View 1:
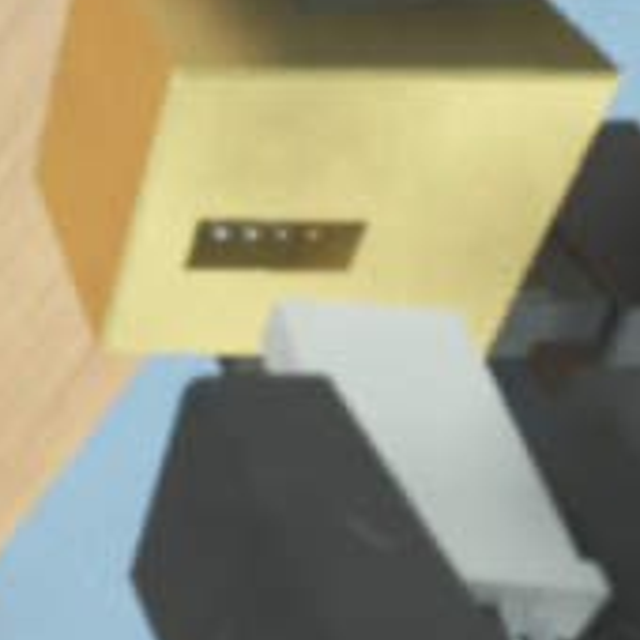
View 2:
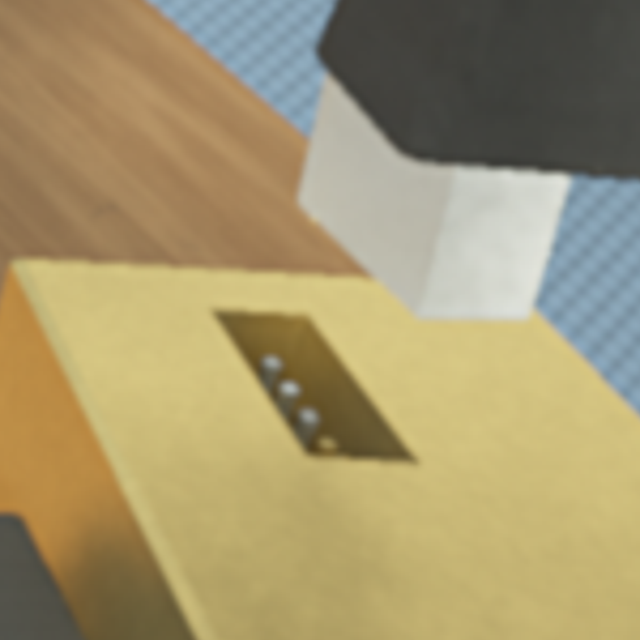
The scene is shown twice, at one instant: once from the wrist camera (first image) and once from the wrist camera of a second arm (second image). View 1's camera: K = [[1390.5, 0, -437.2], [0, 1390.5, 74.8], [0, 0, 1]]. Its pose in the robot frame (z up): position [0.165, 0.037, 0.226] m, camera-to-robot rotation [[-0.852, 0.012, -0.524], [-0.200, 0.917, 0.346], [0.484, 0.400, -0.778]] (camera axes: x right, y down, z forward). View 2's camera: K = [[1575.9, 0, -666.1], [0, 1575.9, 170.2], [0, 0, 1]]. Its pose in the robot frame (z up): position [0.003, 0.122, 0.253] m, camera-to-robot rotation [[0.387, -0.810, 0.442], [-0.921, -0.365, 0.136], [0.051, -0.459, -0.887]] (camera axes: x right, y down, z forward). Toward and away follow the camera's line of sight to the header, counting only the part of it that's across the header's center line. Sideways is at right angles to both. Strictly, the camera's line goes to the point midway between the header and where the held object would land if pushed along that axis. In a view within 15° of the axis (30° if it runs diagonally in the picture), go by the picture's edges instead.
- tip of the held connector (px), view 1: (354, 321)
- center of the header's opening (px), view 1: (274, 246)
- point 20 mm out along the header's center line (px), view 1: (378, 432)
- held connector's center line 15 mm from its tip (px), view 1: (420, 486)
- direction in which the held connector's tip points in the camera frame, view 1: [0.14, -0.62, 0.77]
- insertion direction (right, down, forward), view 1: [0.05, -0.57, 0.82]
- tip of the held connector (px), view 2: (403, 260)
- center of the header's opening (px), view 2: (307, 380)
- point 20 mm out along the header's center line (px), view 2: (431, 65)
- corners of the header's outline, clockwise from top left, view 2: (208, 308), (307, 313), (420, 464), (306, 457)
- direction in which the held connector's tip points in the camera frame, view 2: [0.06, 0.91, 0.42]
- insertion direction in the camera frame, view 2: [0.00, 0.86, 0.50]
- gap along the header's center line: 10 mm
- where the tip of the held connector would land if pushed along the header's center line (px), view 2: (342, 407)
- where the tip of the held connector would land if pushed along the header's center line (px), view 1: (305, 238)
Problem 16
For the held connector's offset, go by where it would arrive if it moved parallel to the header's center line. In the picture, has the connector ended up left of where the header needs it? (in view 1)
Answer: No
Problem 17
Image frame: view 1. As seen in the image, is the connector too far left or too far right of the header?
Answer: Too far right
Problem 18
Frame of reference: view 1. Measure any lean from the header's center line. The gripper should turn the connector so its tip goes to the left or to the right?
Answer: So the tip goes to the left.
